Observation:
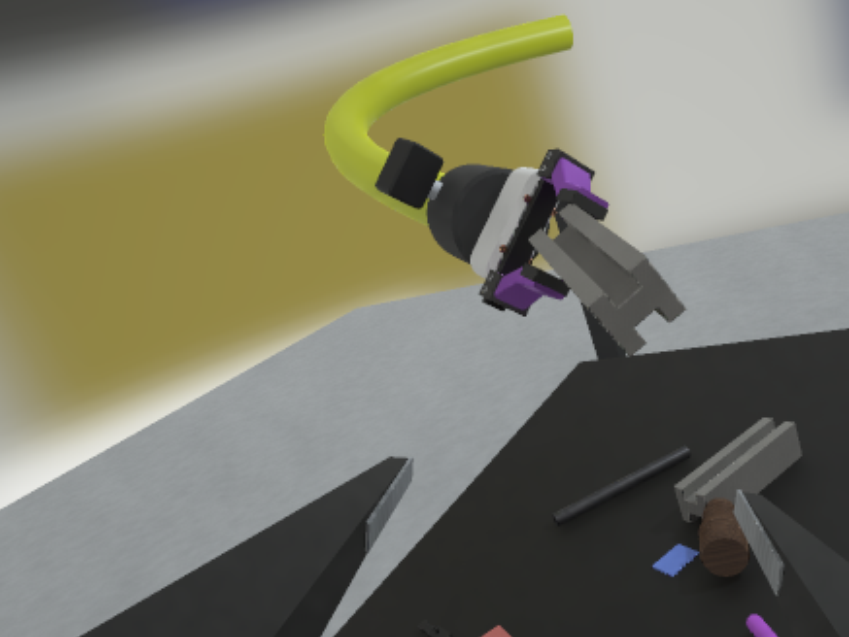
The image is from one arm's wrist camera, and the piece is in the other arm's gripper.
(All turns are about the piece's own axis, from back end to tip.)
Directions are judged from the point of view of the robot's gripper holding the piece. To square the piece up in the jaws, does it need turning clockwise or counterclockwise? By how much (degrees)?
21° clockwise
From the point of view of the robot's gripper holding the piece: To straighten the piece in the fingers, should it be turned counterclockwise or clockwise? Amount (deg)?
21° clockwise
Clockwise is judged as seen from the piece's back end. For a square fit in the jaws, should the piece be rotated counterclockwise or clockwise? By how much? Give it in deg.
21° clockwise
